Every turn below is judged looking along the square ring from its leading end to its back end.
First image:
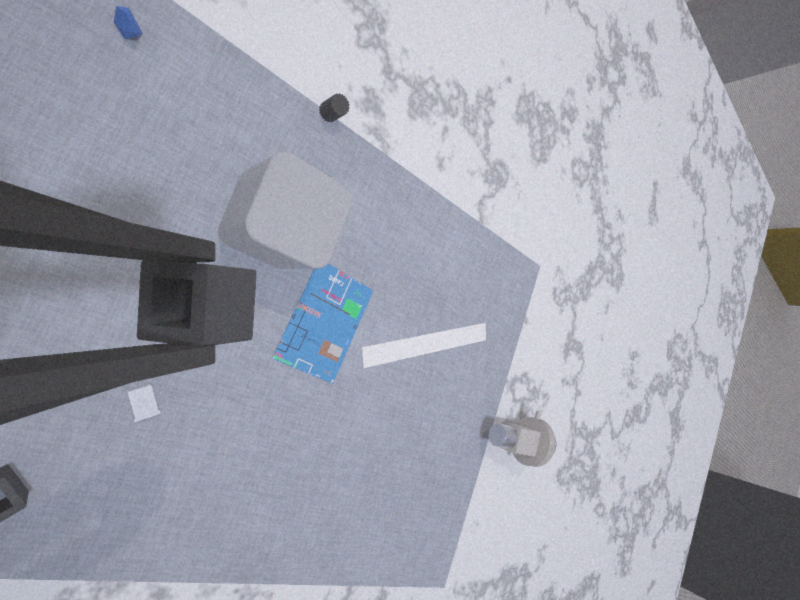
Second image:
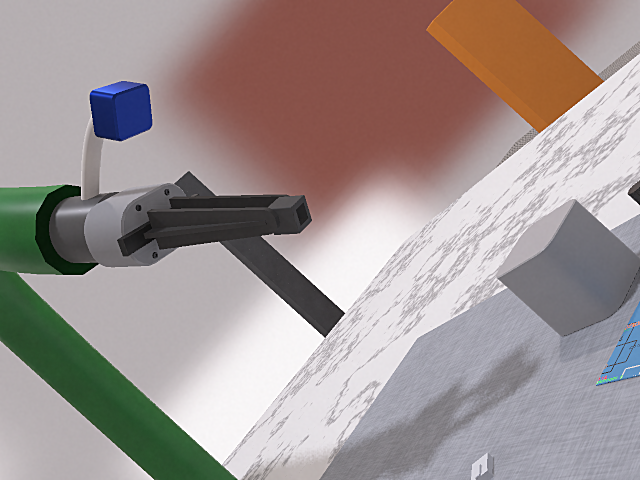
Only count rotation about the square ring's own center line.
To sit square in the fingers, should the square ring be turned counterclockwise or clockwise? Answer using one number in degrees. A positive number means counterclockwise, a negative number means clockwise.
-4.1

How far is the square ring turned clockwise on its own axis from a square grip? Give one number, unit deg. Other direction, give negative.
-4.1
